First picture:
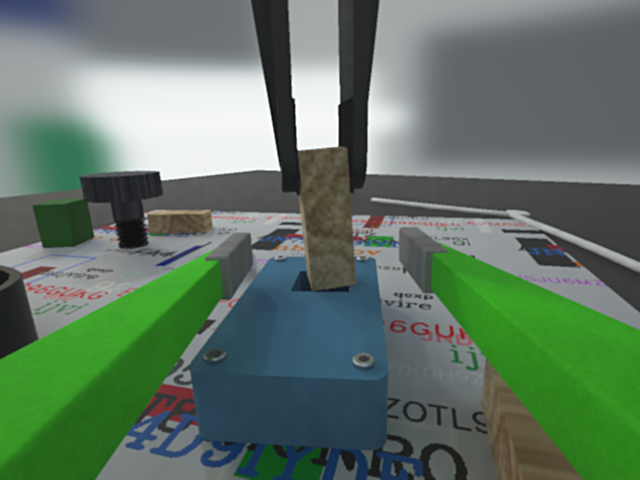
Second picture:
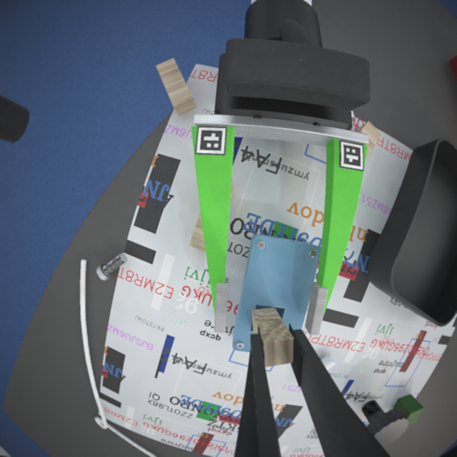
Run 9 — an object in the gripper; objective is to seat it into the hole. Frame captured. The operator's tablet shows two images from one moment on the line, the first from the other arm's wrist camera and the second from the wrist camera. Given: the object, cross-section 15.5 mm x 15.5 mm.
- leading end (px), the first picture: (330, 279)
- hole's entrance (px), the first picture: (322, 280)
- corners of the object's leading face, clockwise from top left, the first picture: (307, 274), (346, 269), (356, 284), (312, 291)
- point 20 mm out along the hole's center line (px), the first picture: (320, 228)
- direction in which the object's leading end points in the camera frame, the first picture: [0.09, 0.95, 0.29]
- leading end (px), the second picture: (263, 318)
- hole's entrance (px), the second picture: (267, 319)
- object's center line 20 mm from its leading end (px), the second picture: (269, 331)
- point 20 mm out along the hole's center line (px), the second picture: (271, 333)
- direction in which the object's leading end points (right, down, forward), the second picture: [-0.03, -0.02, 1.00]
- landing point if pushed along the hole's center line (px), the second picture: (263, 318)
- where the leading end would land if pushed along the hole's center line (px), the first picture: (330, 281)
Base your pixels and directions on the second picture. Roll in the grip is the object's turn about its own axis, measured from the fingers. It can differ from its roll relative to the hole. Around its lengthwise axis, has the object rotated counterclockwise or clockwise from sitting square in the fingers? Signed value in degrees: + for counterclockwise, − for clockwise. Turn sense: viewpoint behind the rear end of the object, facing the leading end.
1
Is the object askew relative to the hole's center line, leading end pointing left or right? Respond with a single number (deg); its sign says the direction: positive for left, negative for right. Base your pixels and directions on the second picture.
4
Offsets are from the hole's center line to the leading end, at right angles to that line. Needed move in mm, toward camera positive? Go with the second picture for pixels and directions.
-1.9 mm
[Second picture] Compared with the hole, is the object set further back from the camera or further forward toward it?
Further forward
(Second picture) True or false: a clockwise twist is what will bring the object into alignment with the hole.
True
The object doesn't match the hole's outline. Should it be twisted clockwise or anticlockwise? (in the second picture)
clockwise
